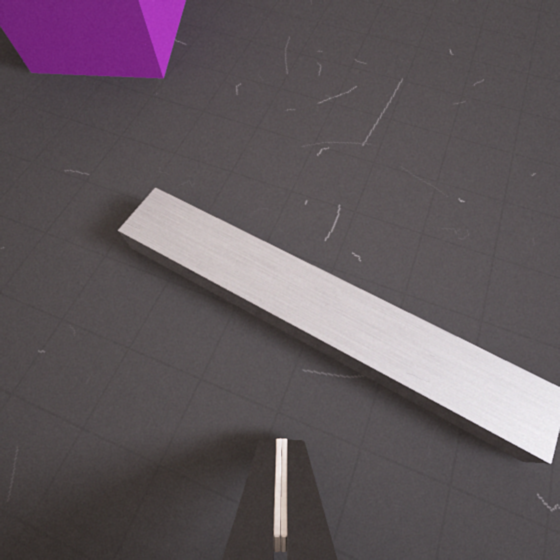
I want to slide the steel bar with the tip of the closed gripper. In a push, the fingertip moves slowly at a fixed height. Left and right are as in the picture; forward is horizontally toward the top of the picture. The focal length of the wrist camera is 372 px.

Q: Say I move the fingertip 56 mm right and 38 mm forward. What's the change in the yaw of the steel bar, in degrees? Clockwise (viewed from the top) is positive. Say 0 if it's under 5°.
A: -17
